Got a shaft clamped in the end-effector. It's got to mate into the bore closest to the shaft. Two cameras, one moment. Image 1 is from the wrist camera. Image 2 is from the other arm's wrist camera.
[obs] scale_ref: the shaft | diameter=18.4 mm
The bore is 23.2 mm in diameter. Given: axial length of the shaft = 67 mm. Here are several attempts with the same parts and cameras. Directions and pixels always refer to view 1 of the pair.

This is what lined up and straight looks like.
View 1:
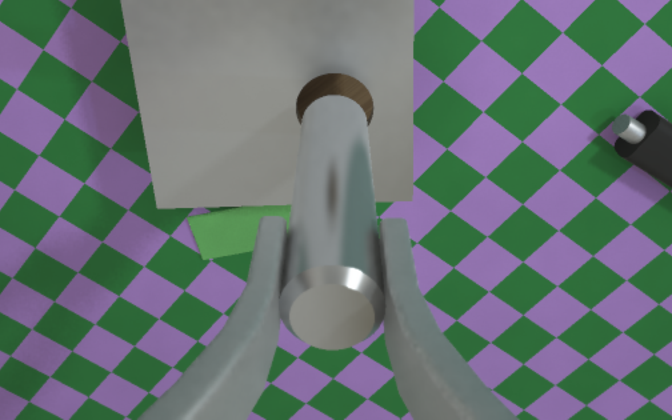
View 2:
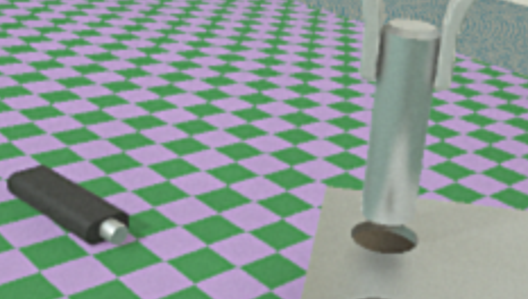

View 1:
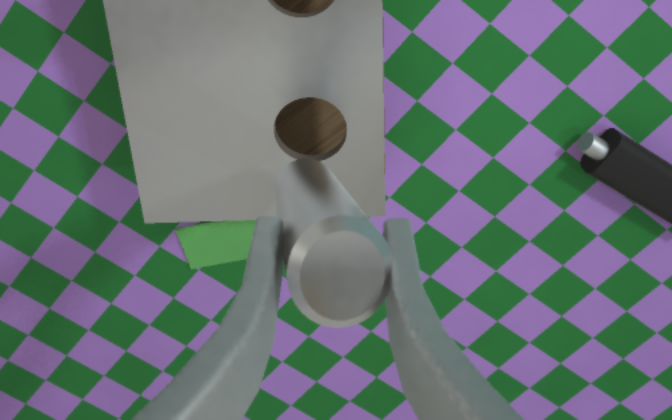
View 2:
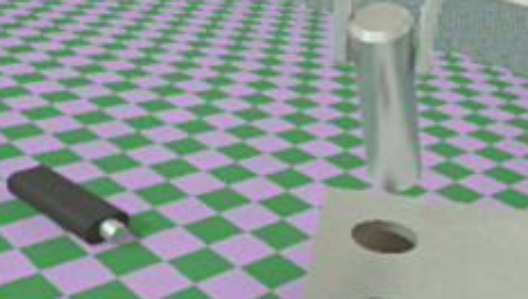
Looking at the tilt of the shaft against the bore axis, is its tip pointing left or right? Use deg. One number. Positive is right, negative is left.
-7
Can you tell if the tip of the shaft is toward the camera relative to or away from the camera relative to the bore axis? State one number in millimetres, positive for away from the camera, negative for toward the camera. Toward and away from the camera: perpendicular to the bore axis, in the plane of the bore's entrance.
8.1
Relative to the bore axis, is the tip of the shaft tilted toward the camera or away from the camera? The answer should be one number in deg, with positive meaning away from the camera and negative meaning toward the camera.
25
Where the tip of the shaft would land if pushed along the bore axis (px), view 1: (308, 152)

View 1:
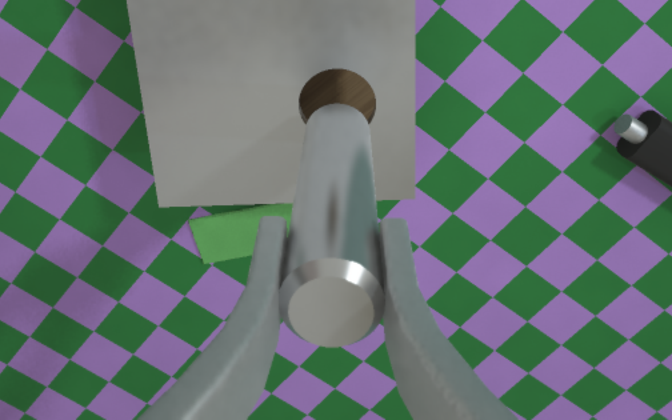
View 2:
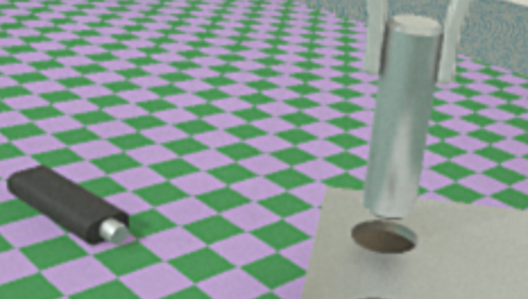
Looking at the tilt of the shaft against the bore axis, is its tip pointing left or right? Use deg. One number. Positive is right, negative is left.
1
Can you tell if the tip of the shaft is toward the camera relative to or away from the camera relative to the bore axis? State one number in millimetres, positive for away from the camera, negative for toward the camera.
4.0
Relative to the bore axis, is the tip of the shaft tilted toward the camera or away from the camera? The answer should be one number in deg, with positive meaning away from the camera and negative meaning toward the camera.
1
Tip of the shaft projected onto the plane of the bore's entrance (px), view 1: (337, 117)

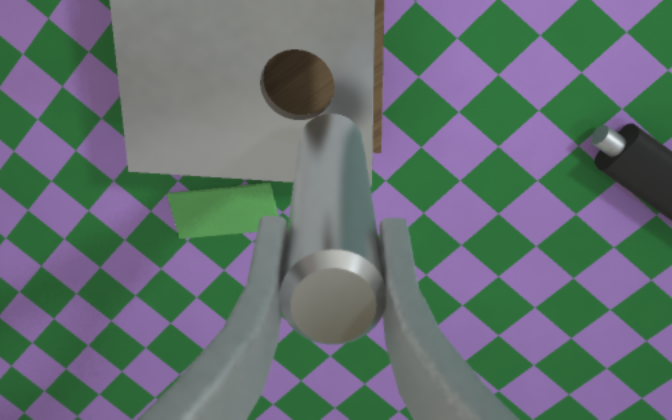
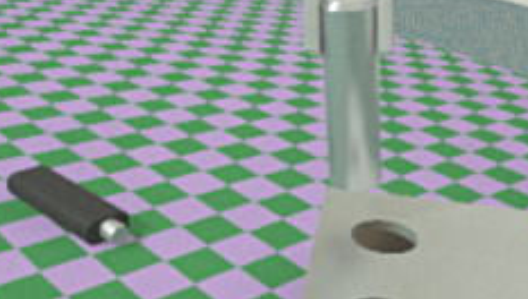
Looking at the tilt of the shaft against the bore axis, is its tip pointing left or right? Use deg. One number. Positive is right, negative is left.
-6
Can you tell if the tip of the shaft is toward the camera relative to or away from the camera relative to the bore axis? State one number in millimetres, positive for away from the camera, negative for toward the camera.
6.8
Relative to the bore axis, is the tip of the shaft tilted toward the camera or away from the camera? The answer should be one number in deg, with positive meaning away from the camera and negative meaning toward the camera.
6
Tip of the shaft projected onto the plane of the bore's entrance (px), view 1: (336, 122)

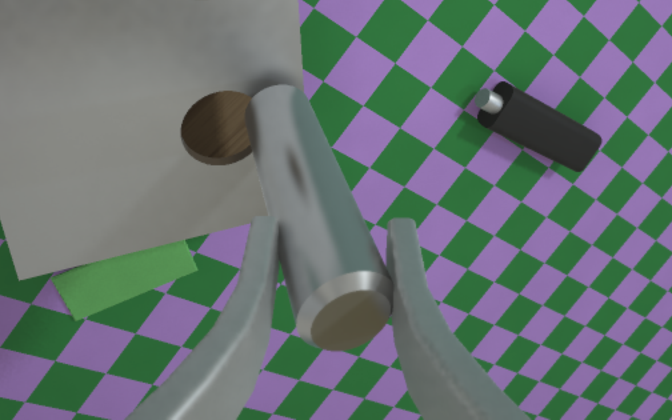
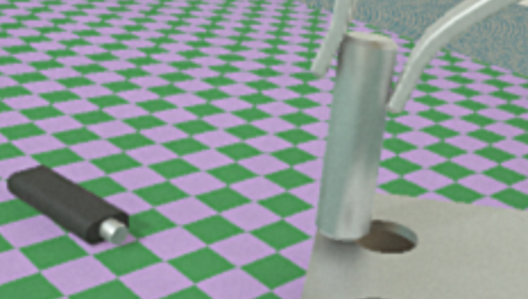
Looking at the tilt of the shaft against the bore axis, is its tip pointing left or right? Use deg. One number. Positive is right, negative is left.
3
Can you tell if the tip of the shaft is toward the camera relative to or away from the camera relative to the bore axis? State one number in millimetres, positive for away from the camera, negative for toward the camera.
-0.8
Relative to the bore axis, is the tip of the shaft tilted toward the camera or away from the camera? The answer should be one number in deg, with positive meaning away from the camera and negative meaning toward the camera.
-4
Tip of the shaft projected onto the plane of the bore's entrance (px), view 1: (275, 106)
